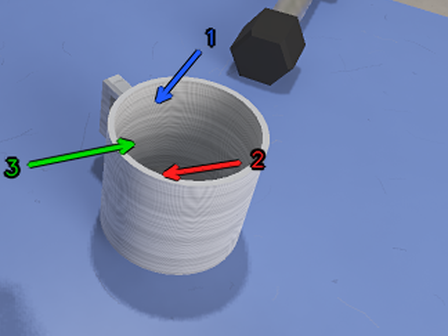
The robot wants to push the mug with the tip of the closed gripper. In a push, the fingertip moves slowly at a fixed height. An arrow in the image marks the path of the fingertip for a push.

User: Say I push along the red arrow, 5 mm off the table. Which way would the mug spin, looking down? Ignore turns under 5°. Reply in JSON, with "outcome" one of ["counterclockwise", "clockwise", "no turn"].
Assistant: {"outcome": "counterclockwise"}
